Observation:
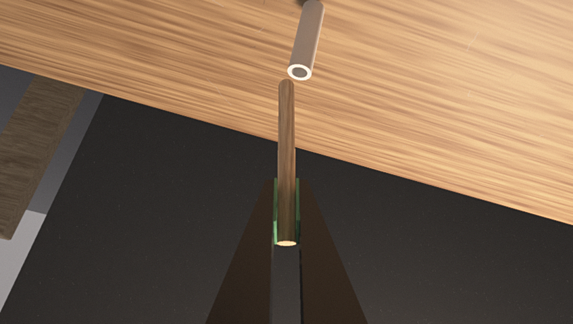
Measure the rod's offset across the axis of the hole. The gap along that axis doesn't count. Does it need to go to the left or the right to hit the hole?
right

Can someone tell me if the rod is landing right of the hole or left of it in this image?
It's landing left of it.

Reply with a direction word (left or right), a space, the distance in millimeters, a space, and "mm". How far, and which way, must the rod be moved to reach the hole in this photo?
right 4.9 mm

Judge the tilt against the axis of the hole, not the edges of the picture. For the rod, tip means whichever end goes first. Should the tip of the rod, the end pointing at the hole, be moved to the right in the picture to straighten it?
Yes

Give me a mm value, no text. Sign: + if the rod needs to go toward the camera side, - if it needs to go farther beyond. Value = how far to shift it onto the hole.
-9.8

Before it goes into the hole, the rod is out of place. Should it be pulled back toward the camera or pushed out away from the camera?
Pushed out

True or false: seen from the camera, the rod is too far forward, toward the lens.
True
